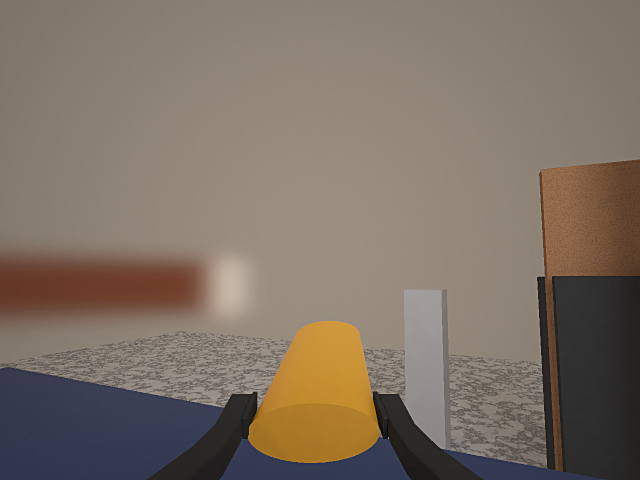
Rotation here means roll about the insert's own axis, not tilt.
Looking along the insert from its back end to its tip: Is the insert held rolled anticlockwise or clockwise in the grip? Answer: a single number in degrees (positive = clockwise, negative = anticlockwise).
-3.8
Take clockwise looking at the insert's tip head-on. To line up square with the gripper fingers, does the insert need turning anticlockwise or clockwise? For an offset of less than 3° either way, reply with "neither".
anticlockwise
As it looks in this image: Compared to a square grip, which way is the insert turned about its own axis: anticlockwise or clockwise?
anticlockwise
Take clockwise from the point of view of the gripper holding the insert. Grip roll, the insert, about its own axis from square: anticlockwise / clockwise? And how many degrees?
3.8° anticlockwise
